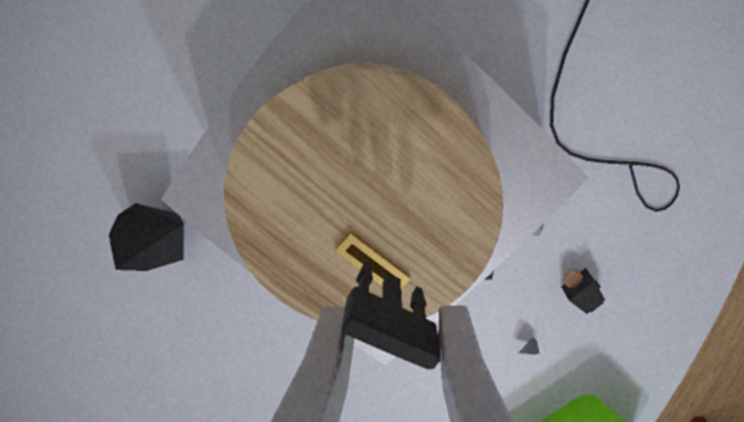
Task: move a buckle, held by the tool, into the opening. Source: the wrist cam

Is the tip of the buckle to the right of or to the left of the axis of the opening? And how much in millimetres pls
right, 8.0 mm
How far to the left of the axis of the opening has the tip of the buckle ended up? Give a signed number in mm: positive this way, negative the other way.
-8.0
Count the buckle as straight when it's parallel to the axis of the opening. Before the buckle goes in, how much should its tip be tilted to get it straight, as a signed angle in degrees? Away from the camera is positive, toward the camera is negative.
-5°
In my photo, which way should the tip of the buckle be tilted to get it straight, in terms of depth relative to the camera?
Toward the camera
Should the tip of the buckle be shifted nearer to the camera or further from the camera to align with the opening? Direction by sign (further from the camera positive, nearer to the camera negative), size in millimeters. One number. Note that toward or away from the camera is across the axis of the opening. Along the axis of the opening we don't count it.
11.0
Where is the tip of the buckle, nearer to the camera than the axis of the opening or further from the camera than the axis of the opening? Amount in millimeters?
nearer, 11.0 mm
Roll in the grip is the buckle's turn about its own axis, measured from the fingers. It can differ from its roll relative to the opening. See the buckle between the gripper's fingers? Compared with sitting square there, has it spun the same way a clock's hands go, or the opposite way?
It has spun the same way as a clock's hands, by 31°.
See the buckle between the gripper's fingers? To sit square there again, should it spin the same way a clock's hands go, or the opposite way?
It should spin the opposite way to a clock's hands, by 31°.
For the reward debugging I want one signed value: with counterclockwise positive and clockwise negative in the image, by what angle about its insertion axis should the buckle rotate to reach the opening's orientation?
-12°
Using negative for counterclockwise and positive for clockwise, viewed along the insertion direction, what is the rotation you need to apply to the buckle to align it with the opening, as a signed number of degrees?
+12°
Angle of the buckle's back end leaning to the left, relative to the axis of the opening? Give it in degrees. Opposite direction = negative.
-1
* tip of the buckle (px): x=391, y=279
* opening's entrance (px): x=373, y=265
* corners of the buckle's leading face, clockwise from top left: x=365, y=260, x=422, y=288, x=417, y=297, x=359, y=269
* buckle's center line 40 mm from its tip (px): x=392, y=337
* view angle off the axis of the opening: 31°
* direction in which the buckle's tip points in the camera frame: [-0.10, -0.22, 0.97]
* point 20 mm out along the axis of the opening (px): x=370, y=290
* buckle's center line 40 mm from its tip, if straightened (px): x=389, y=346
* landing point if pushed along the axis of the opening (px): x=392, y=246
